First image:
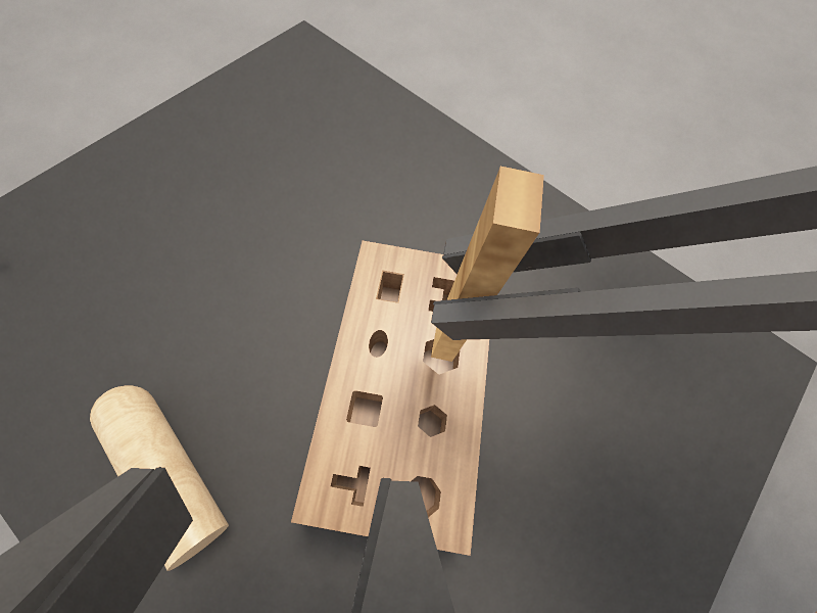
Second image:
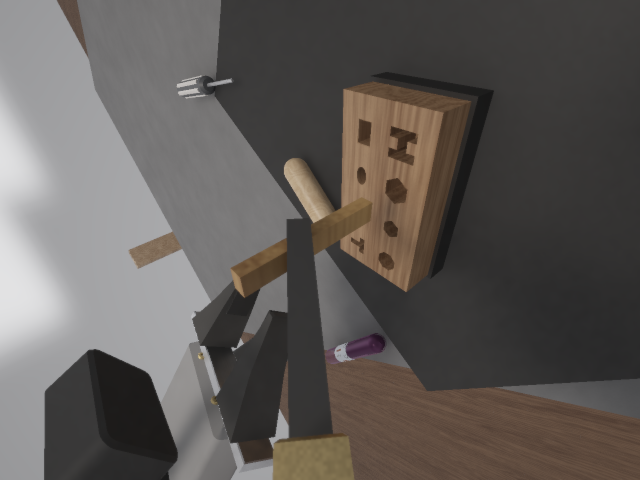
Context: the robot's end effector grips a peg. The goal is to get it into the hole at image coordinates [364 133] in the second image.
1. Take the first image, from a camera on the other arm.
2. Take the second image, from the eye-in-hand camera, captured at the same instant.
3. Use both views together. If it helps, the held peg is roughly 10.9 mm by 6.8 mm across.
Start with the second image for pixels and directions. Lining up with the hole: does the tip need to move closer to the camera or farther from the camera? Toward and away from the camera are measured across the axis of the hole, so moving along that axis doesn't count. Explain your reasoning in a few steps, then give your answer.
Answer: The second image: tip at (366, 209), hole at (364, 133)
The first image: tip at (444, 343), hole at (390, 286)
Let g be the gap along the axis, d the offset away from the second image's camera, and s the offset downward in the second image
s ≈ 34.9 mm
In the second image it looks 9.7 mm out along the axis: 0.7 g + 0.7 d - 0.1 s = 9.7
In the first image it looks 17.8 mm across the axis (right is positive): -0.89 d + 0.46 s = 17.8
Solving: g = 20.8 mm, d = -2.0 mm
Answer: farther
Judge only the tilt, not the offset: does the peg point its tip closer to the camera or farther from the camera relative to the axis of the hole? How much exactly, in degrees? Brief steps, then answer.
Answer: If it were straight, the peg would be seen about 50° from end-on
It's seen about 49° from end-on
Its tail end leans 50 - 49 = 1° closer to the camera, so its tip points farther from the camera
Answer: farther, 1°
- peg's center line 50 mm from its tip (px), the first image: (482, 270)
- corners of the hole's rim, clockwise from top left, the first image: (382, 271), (403, 274), (397, 302), (376, 298)
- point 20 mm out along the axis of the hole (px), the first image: (390, 261)
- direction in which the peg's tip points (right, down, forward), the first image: [-0.07, 0.39, 0.92]
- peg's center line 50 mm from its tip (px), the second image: (285, 255)
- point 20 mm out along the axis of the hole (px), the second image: (336, 143)
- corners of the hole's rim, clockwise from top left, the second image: (358, 119), (371, 122), (369, 146), (357, 142)
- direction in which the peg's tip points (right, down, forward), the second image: [0.74, -0.43, 0.52]
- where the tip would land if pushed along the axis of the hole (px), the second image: (392, 194)
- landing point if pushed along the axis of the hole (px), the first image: (436, 360)
